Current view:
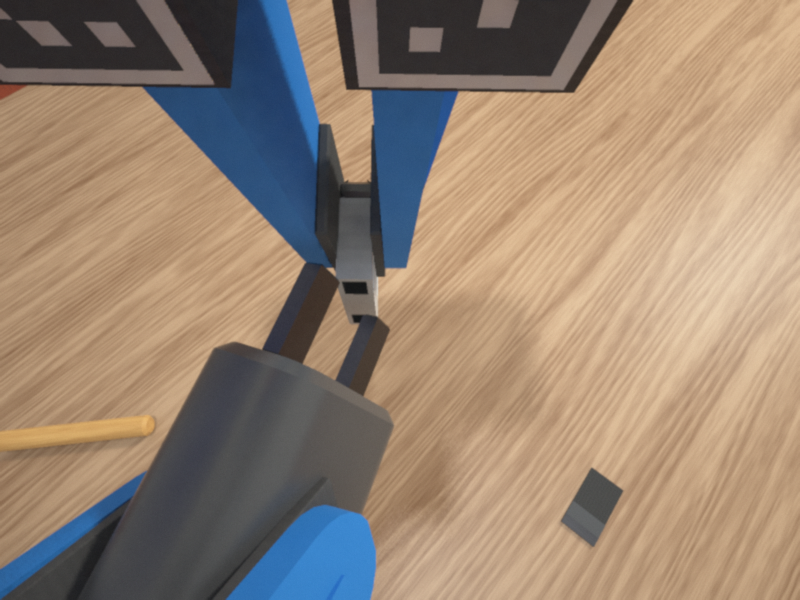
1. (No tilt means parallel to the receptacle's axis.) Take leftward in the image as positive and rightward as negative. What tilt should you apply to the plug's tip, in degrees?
20.7°
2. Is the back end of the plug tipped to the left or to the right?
left
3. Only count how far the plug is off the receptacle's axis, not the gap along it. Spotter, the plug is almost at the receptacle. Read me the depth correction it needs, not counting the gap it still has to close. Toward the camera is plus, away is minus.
-12.4 mm
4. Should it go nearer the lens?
No
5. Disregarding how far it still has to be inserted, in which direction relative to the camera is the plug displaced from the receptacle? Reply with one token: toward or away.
toward
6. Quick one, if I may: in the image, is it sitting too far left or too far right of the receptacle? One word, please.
left
